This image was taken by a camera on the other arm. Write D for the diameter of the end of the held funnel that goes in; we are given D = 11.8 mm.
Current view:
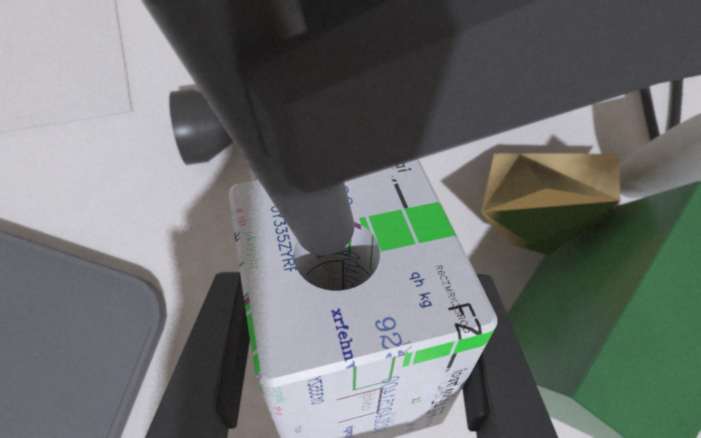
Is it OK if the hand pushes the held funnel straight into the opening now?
No. Swing the held funnel's back end 9.3° to the right and 10.7° further from the camera, pivoting on its tip. Move the held funnel 1.7 mm to the right. Then push it straight in.
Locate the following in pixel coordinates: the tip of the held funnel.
x=325, y=228
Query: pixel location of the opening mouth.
x=336, y=252
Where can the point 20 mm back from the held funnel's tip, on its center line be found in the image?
x=294, y=157
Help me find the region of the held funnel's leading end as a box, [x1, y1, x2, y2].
[296, 202, 354, 255]
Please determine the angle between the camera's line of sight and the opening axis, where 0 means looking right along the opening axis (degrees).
34.2
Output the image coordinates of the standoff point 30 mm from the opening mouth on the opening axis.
x=333, y=113
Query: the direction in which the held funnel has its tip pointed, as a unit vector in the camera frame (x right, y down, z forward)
[0.14, 0.45, 0.88]
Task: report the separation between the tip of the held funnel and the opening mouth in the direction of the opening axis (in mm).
6.5
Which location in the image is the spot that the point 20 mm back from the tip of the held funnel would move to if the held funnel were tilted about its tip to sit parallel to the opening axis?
x=320, y=132
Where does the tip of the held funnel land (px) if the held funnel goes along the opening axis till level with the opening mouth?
x=326, y=251
